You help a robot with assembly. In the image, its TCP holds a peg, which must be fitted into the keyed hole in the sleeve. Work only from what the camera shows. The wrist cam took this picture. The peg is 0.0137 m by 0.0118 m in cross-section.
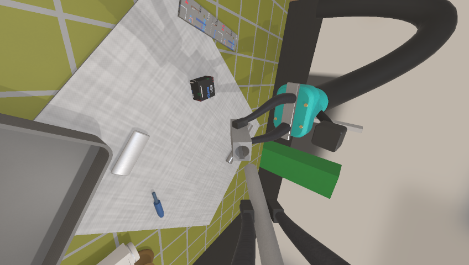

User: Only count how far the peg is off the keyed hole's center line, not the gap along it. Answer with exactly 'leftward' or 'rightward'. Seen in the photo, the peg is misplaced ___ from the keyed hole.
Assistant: rightward

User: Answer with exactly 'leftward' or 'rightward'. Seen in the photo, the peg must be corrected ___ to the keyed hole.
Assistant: leftward

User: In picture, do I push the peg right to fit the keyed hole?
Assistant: No

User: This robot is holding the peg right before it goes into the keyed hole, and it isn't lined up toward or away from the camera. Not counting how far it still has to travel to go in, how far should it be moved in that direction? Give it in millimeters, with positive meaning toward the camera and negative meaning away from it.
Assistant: +15 mm
